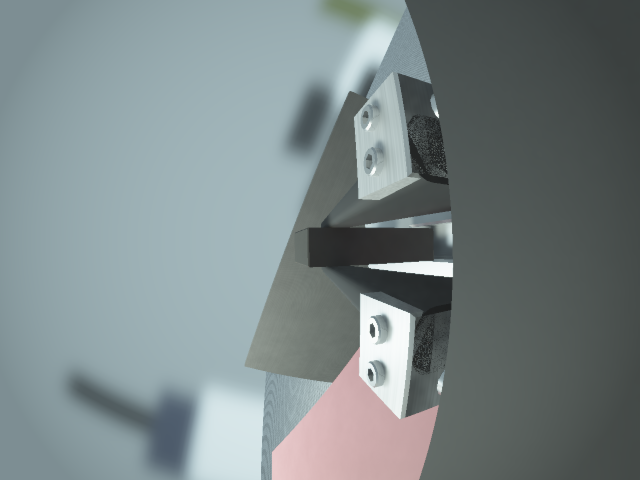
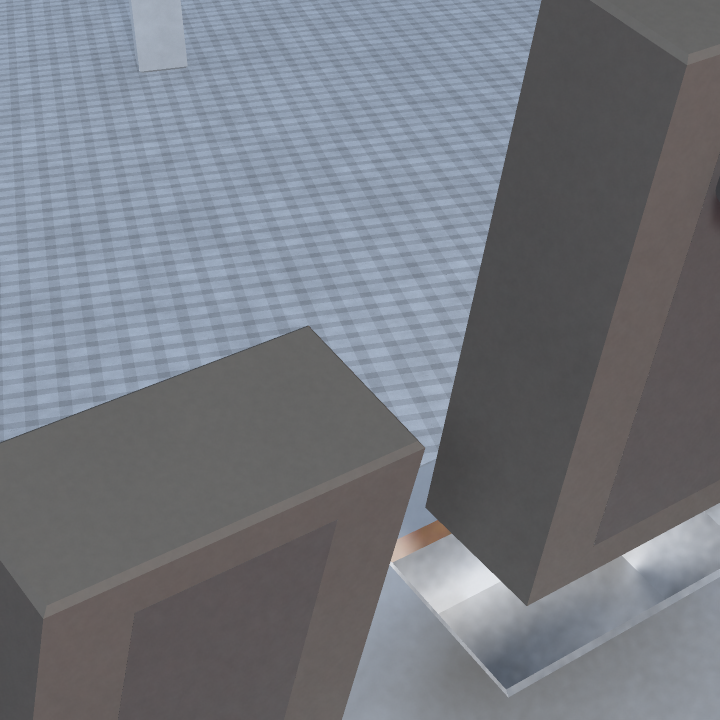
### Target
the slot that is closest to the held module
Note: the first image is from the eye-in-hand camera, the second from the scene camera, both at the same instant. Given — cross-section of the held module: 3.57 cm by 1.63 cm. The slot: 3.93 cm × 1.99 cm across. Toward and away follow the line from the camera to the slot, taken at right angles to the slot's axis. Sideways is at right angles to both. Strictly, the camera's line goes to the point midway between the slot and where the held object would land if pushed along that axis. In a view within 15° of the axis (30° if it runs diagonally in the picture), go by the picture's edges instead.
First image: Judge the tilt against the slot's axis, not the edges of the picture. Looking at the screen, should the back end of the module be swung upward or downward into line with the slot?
downward

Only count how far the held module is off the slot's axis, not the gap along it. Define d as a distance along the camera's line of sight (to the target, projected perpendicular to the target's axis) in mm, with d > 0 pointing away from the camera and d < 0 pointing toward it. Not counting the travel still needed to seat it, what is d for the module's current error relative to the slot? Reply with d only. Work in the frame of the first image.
2.3

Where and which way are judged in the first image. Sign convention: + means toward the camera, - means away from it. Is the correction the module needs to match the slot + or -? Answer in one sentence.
The correction is +.
